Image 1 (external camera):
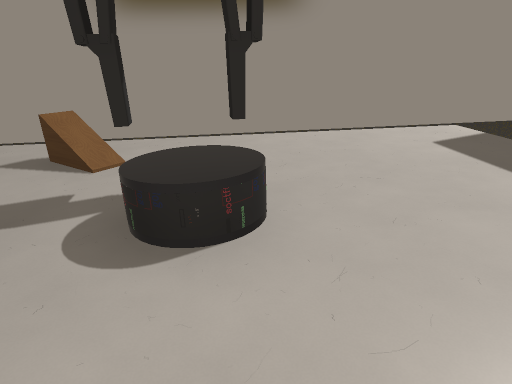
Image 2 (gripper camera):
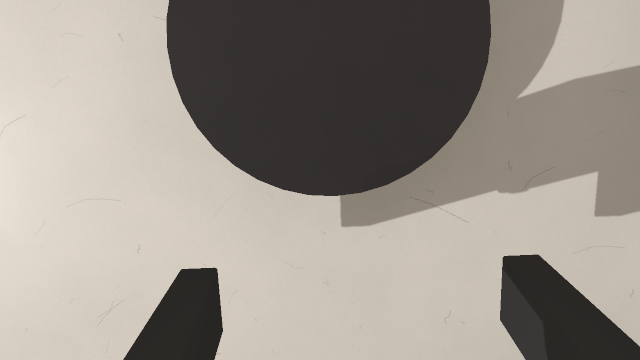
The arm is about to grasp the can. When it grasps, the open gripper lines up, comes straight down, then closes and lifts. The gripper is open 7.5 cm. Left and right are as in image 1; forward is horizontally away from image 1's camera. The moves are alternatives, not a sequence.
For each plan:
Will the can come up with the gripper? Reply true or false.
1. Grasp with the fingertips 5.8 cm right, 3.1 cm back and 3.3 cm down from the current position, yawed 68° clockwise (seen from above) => false
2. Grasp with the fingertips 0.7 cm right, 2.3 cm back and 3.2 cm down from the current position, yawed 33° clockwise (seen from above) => false
